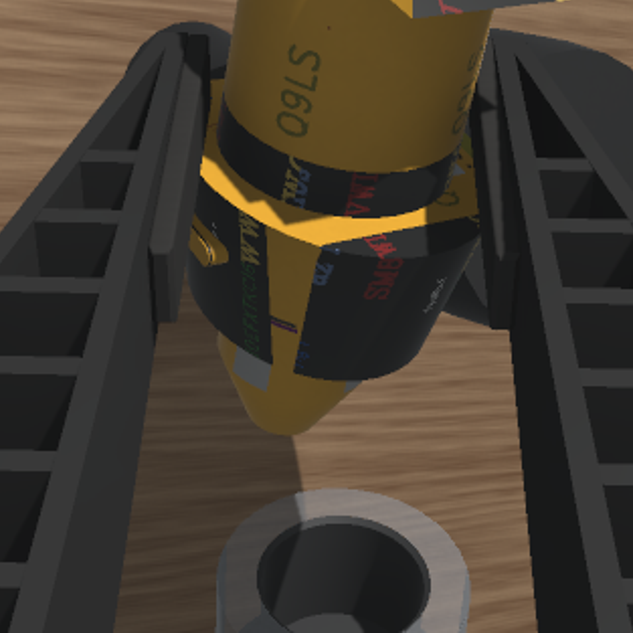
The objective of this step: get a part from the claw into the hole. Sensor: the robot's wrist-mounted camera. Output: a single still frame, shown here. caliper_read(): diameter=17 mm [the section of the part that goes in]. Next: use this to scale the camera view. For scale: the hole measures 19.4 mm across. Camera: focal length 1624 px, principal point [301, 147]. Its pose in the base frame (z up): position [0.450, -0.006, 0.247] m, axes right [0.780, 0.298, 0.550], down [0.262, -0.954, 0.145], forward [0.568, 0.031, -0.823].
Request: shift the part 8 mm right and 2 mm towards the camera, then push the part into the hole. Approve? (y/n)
No. Swing the part's rear end 7° left, pivoting on its tip. Then make that move, and slide it straight in.
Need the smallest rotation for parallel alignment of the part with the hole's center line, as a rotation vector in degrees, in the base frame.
[-2, -4, 6]
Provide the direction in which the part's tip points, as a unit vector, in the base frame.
[0.39, -0.83, -0.39]
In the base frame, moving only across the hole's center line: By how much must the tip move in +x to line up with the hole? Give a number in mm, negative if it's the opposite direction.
6
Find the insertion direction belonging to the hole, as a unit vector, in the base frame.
[0.50, -0.80, -0.34]
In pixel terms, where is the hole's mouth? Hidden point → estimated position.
[343, 578]
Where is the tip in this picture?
[281, 411]
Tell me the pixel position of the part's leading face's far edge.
[283, 388]
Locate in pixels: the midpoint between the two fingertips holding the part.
[339, 69]
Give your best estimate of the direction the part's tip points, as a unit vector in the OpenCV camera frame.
[-0.16, 0.84, 0.52]
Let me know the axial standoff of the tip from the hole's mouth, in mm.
24 mm
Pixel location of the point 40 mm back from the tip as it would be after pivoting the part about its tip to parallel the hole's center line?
[294, 104]
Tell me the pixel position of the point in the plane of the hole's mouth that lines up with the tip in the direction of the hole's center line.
[275, 562]
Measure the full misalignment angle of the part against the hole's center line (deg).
7°
